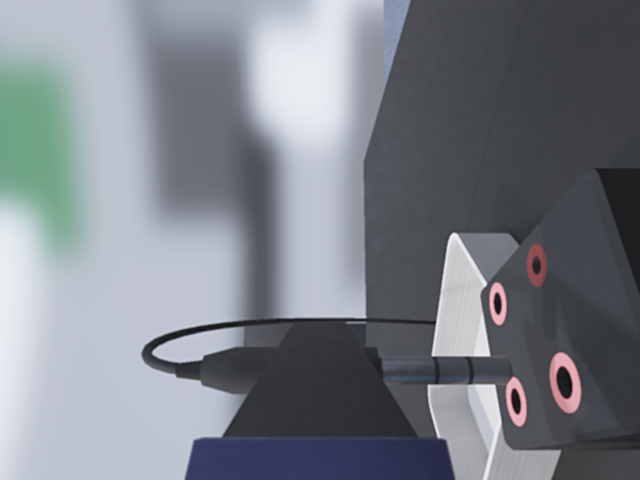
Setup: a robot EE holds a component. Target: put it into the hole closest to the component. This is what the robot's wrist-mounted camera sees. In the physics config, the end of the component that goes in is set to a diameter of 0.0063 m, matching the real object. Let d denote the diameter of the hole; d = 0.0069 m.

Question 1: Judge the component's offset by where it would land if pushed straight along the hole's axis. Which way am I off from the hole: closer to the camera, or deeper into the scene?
Deeper into the scene.

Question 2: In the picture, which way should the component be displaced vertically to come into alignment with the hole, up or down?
Down
